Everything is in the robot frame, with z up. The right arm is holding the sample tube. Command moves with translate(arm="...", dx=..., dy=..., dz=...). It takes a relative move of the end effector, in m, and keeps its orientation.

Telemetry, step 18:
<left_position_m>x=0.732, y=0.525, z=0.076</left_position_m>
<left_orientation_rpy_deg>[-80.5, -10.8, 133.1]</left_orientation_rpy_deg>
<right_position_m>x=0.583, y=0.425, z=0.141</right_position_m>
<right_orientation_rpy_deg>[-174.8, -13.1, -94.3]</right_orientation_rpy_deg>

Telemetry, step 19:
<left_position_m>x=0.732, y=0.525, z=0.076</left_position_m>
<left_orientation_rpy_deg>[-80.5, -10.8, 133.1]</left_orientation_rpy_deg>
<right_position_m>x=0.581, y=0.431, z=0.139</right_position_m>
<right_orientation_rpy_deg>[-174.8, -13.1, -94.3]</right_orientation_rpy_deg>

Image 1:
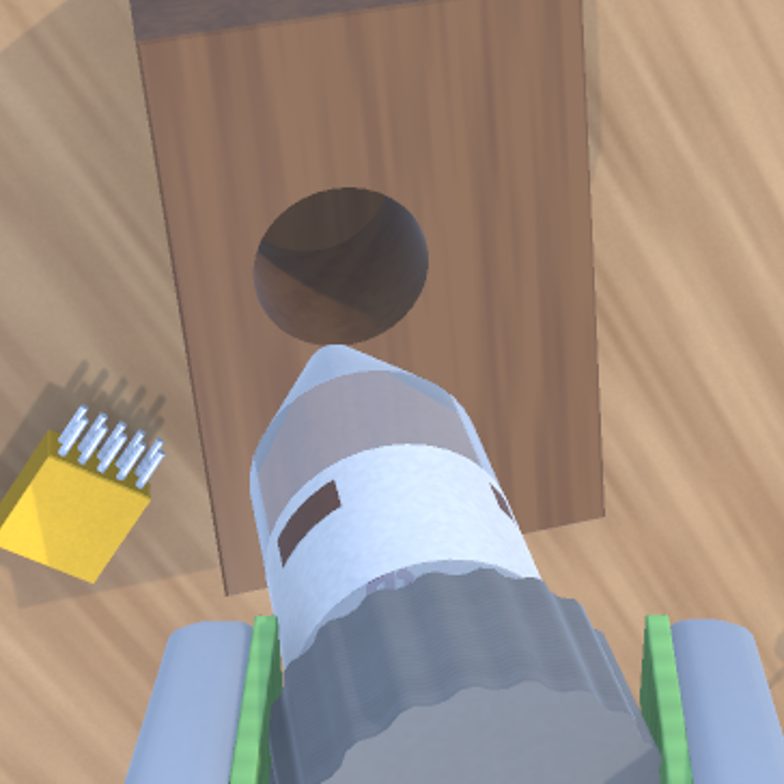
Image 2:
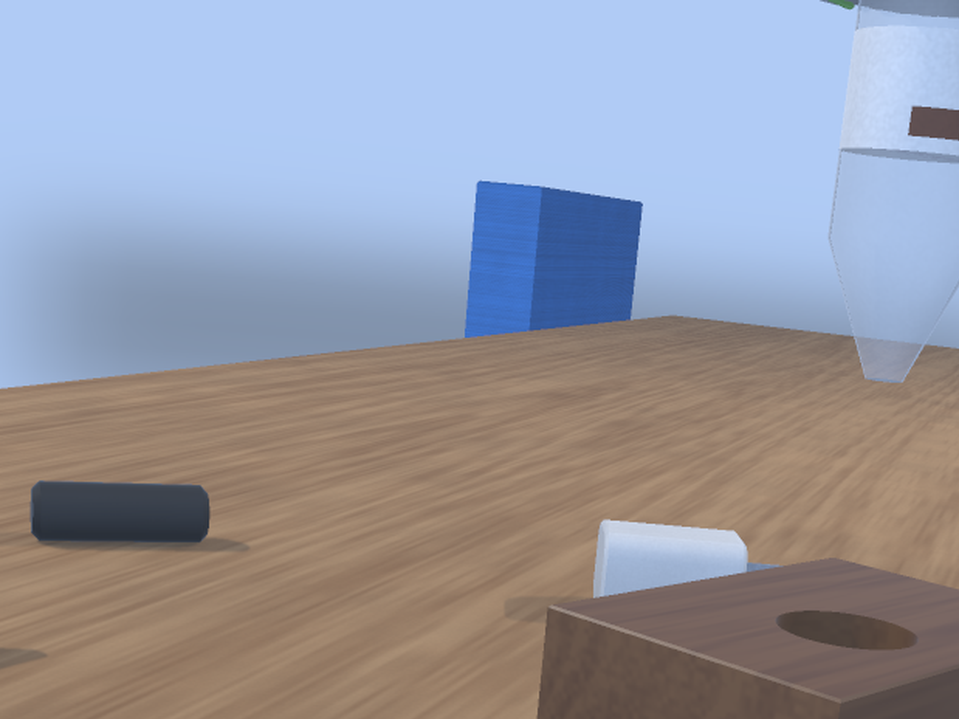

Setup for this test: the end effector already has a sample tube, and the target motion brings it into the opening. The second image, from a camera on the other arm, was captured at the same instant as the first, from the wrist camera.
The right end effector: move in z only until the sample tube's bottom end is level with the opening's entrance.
translate(arm="right", dx=0.000, dy=0.000, dz=-0.043)

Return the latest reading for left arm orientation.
[-80.5, -10.8, 133.1]
